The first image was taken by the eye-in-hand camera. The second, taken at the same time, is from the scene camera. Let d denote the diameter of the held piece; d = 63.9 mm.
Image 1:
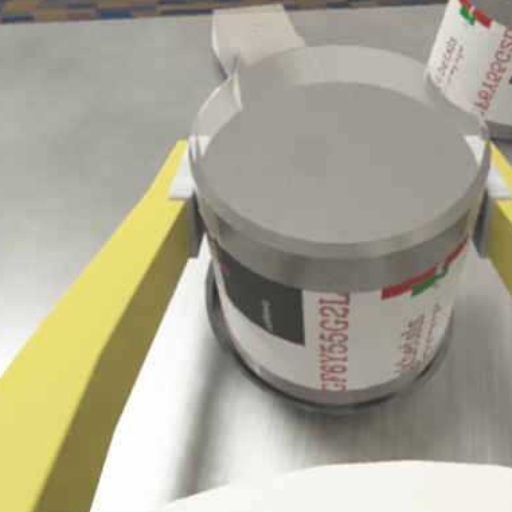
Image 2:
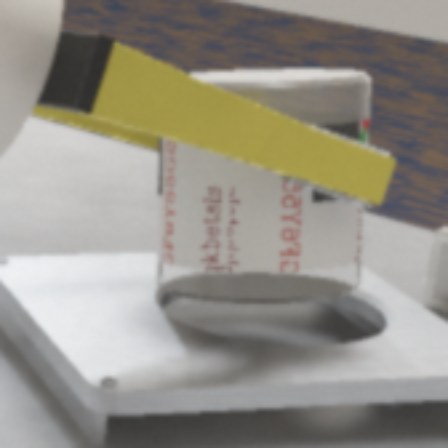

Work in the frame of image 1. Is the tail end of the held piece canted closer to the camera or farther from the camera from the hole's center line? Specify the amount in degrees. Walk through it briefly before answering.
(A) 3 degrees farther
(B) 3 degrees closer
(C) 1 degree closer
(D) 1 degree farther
Lower end at (335, 298)
50 mm back along its center line: (337, 182)
If it were straight, that would be at (372, 183)
The difference has a component of 7.5 px closer to the camera
At about 3.14 px/mm, that's 7.5 / 3.14 = 2.4 mm
Its tail end leans asin(2.4 / 50) = 3° that way, so its lower end points farther from the camera
So: B
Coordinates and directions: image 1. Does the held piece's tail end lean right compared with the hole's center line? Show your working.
Lower end at (335, 298)
50 mm back along its center line: (337, 182)
If it were straight, that would be at (372, 183)
The difference has a component of 33.8 px left
At about 4.34 px/mm, that's 33.8 / 4.34 = 7.8 mm
Its tail end leans asin(7.8 / 50) = 9° that way, so its lower end points right
So: no
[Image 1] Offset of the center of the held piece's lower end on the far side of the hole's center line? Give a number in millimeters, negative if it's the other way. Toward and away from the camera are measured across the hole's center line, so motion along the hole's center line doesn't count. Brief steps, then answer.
Image 1: lower end at (335, 298), hole at (331, 289)
Image 2: lower end at (256, 287), hole at (272, 305)
Let g be the gap along the axis, d the offset away from image 1's camera, and s the offset to the right in image 1
s ≈ 2.0 mm
In image 1 it looks -1.9 mm out along the axis: 0.56 g + 0.83 d - 0.01 s = -1.9
In image 2 it looks 5.1 mm out along the axis: 0.95 g + 0.1 d - 0.29 s = 5.1
Solving: g = 6.7 mm, d = -6.8 mm
So: -6.8
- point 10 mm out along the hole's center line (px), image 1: (337, 271)
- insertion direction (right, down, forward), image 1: [-0.13, 0.68, 0.72]
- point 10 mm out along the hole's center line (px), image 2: (276, 275)
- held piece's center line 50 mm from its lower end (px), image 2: (262, 130)
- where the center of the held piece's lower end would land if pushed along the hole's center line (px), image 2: (254, 307)
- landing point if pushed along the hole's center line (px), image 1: (332, 309)
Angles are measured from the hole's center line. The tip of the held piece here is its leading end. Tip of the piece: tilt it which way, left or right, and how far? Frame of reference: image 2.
5° to the left
